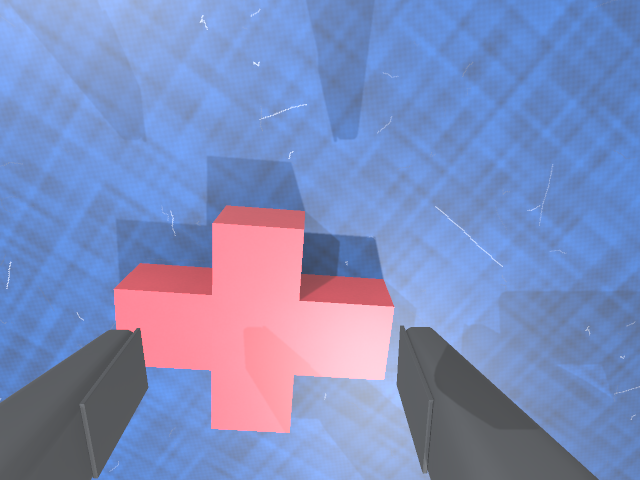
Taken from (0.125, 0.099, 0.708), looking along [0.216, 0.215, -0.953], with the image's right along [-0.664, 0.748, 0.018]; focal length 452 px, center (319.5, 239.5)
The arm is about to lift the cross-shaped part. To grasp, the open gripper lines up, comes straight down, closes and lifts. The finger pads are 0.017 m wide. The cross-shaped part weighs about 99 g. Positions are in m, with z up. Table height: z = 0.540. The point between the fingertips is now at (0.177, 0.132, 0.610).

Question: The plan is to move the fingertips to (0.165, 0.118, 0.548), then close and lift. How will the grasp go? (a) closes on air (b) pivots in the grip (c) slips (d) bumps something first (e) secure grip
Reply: e
